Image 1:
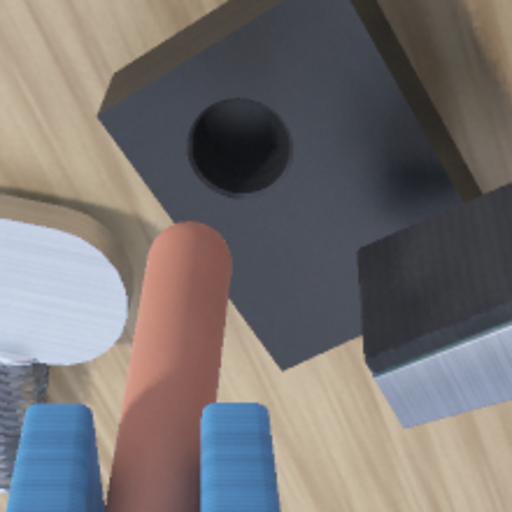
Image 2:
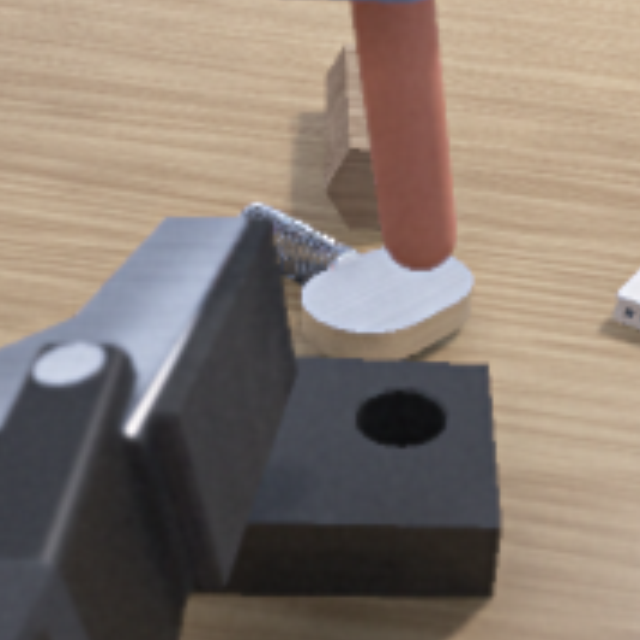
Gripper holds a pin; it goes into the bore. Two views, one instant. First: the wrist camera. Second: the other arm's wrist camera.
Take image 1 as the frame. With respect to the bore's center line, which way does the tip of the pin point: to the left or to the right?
Left

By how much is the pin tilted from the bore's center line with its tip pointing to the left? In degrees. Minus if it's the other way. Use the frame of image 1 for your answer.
4

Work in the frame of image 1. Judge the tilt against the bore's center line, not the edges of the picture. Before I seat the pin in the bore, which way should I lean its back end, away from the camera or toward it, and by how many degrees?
Toward the camera, by 9 degrees.

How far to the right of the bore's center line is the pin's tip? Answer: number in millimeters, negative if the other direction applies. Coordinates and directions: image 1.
-2.8

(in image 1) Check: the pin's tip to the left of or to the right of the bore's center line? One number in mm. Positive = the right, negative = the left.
-2.8
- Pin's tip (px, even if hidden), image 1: (193, 237)
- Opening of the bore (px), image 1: (240, 150)
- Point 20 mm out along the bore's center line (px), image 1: (220, 240)
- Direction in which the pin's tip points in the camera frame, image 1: [0.08, -0.81, 0.58]
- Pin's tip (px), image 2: (423, 267)
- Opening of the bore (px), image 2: (400, 415)
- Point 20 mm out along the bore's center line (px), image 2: (406, 278)
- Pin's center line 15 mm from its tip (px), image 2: (409, 143)
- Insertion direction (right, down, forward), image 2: [-0.10, 0.84, 0.53]
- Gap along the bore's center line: 20.4 mm
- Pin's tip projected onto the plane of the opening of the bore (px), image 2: (416, 406)
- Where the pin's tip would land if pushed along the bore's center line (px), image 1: (216, 145)
